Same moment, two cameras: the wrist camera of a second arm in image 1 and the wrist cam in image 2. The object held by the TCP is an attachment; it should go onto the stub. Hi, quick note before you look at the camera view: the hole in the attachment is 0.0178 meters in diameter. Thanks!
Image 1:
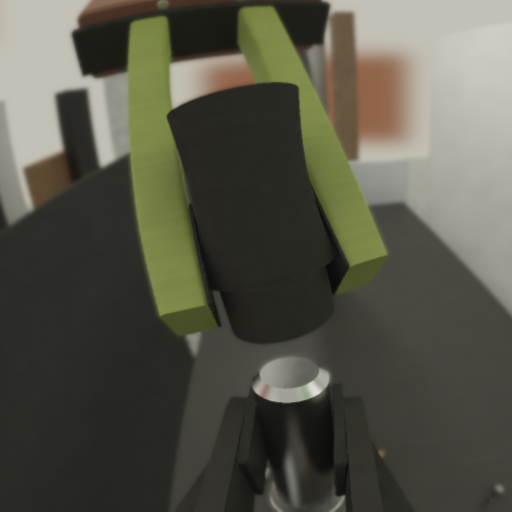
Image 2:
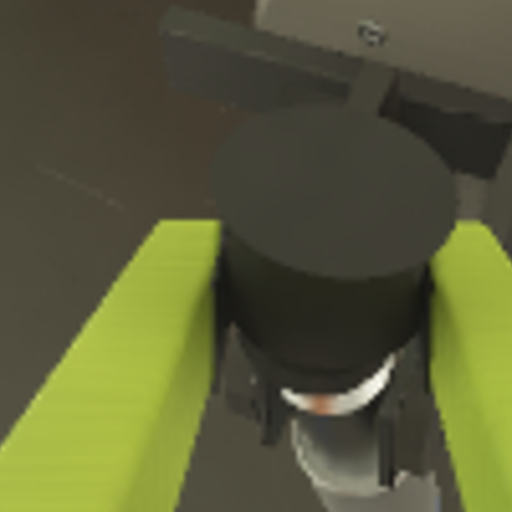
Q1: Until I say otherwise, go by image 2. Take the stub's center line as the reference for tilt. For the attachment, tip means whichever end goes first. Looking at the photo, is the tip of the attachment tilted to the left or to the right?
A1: To the left.
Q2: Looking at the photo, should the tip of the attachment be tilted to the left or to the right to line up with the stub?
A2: To the right.
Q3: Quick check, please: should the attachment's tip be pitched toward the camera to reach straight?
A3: Yes
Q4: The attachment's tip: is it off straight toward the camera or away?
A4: Away, by 4°.
